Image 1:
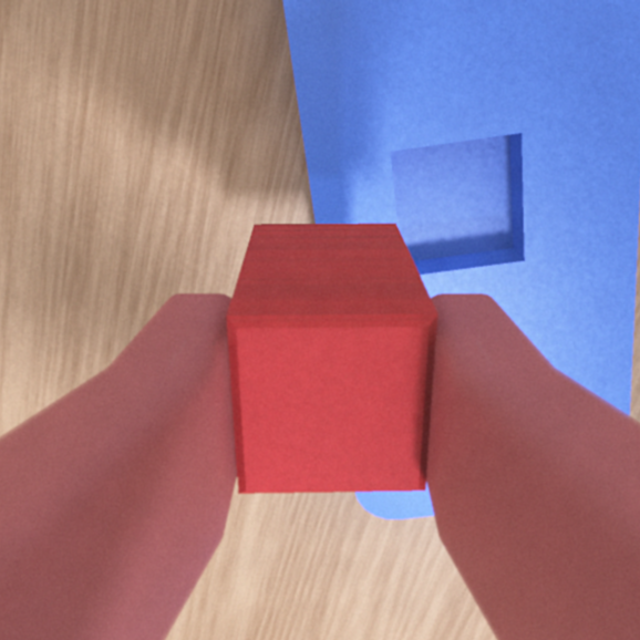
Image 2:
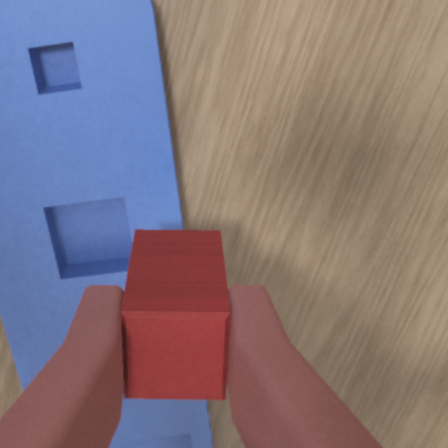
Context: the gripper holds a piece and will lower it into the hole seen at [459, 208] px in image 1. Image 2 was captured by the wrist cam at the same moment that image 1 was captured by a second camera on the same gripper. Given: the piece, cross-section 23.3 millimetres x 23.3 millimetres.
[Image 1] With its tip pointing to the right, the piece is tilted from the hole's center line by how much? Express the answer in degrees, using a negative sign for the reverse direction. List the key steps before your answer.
Tip at (325, 289)
30 mm back along its center line: (329, 358)
If it were straight, that would be at (323, 357)
The difference has a component of 5.6 px to the right
At about 7.37 px/mm, that's 5.6 / 7.37 = 0.8 mm
Its rear end leans asin(0.8 / 30) = 2° that way, so its tip points to the left
Final answer: -2
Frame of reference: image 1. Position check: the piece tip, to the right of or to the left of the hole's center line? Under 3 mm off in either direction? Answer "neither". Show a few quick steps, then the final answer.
Tip at (325, 289), hole at (459, 208)
Gap along the axis ≈ 34.0 mm
Pushed straight in, it lands at (326, 241)
Its miss has a component of 131.9 px to the left
Scale that way ≈ 4.71 px/mm
Offset = 131.9 / 4.71 = 28.0 mm
Final answer: Left
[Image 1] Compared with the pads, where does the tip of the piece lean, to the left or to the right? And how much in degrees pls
1° left
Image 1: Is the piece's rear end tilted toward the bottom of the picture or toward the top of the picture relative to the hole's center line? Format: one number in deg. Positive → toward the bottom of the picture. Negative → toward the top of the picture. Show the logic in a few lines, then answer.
Tip at (325, 289)
30 mm back along its center line: (329, 358)
If it were straight, that would be at (323, 357)
The difference has a component of 1.0 px toward the bottom of the picture
At about 6.81 px/mm, that's 1.0 / 6.81 = 0.1 mm
Its rear end leans asin(0.1 / 30) = 0° that way
Final answer: 0
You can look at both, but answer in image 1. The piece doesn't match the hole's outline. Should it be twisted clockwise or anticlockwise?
anticlockwise
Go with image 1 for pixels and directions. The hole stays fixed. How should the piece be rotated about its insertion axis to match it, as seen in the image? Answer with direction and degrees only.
counterclockwise 8 degrees
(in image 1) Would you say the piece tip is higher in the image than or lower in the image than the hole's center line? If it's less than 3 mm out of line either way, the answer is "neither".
Lower
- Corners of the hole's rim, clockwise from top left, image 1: (390, 151), (521, 132), (524, 261), (402, 277)
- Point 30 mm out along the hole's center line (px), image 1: (487, 243)
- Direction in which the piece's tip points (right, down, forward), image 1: [-0.03, -0.44, 0.90]
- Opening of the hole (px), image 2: (91, 239)
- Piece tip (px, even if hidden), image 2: (177, 266)
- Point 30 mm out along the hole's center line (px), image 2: (81, 282)
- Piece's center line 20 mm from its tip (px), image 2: (176, 301)
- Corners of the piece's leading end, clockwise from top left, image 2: (139, 231), (216, 232), (213, 299), (140, 298)
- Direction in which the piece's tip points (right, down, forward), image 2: [0.03, -0.48, 0.88]
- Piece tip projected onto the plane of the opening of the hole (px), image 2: (175, 219)
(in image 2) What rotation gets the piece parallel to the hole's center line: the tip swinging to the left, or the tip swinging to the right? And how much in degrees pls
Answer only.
1° left
